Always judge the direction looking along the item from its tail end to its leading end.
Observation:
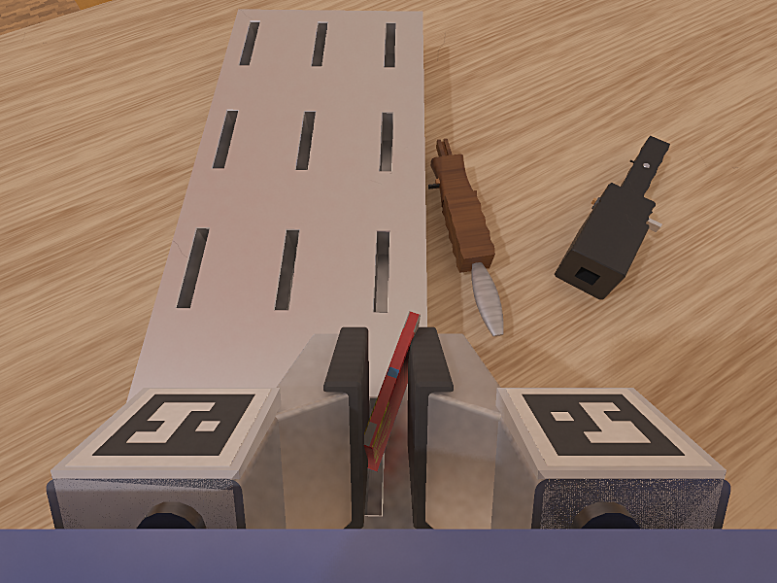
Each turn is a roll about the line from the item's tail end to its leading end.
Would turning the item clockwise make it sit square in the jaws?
No

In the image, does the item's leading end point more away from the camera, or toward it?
Away
